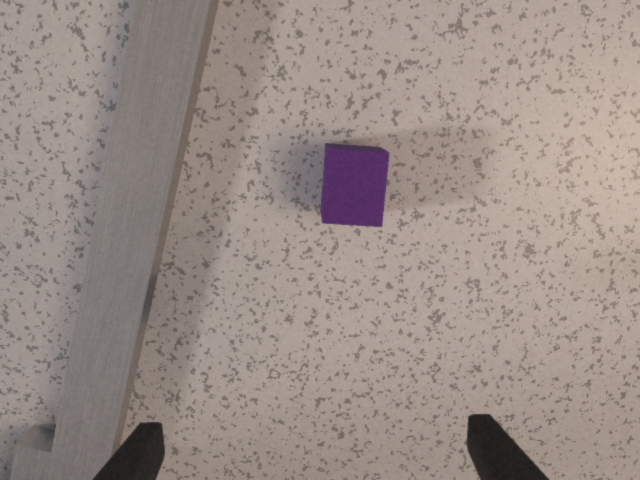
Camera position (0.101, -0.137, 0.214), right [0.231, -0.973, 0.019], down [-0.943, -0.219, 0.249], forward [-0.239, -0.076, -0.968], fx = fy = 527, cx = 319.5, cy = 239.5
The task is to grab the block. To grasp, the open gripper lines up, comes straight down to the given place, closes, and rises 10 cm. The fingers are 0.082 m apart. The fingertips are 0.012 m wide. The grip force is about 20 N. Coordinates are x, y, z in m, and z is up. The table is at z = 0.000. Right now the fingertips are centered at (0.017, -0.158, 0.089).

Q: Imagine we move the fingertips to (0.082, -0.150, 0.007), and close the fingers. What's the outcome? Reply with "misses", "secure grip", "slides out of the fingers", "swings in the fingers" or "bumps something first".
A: secure grip
